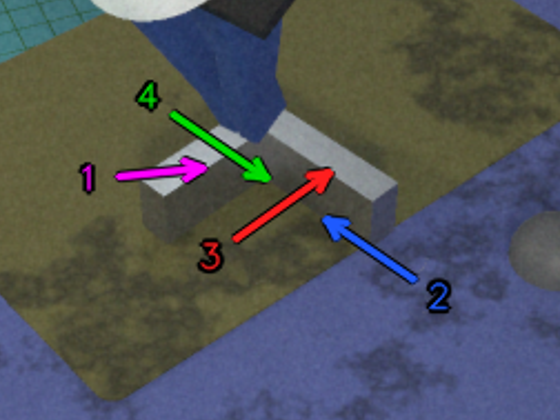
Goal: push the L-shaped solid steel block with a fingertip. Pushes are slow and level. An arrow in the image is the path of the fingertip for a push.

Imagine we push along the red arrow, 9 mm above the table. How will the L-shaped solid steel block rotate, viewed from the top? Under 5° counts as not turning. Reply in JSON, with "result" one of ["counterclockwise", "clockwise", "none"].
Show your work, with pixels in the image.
The push goes from (235, 238) to (328, 172).
In the image, it goes mostly right.
The center of mass is at (268, 173). Projected to the push's height, it's at (268, 185).
The push's line passes below the center of mass.
Pushing right, below the center of mass, turns it counterclockwise.
Answer: {"result": "counterclockwise"}
